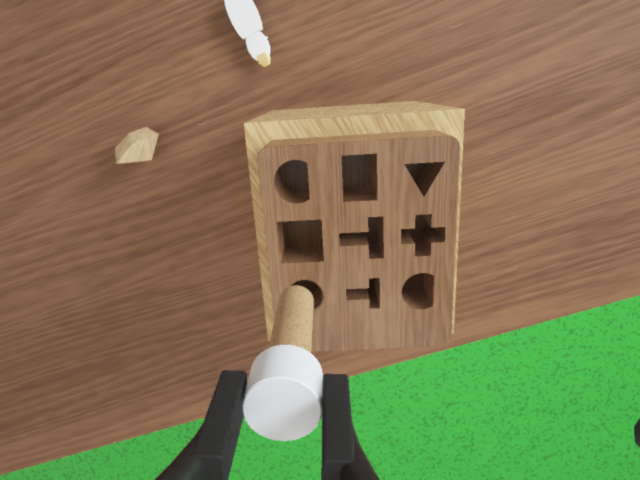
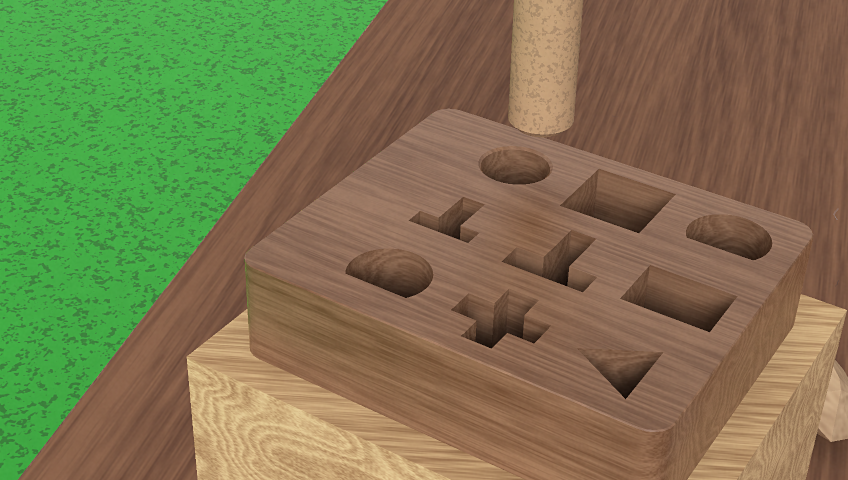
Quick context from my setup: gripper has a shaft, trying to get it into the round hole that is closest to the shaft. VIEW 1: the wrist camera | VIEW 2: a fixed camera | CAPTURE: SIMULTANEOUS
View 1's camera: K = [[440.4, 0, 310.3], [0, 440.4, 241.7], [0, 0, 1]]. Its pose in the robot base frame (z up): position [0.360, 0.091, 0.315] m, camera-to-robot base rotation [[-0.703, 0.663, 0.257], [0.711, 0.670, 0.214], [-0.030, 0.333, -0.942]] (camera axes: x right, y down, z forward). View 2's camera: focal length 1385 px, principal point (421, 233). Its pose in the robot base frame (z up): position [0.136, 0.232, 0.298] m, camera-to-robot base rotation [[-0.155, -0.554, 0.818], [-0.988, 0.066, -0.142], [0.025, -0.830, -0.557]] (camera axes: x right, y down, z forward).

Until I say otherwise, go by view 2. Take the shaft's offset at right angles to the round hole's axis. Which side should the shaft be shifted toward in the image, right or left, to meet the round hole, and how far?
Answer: Left, 6 mm
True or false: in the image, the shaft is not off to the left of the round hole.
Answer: True
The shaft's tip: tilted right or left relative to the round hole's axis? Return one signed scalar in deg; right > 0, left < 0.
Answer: 1
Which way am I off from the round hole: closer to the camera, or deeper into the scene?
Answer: Deeper into the scene.
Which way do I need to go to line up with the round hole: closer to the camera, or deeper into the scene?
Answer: Closer to the camera.
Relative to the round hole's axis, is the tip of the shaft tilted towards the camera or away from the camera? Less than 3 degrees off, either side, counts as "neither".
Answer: neither
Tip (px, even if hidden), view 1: (296, 299)
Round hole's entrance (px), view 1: (304, 296)
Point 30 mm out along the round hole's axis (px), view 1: (301, 326)
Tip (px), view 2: (540, 125)
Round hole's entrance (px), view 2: (515, 164)
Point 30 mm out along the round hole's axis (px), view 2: (523, 61)
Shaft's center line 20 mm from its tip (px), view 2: (545, 54)
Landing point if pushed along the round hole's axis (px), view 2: (537, 164)
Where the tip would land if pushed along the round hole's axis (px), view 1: (297, 288)
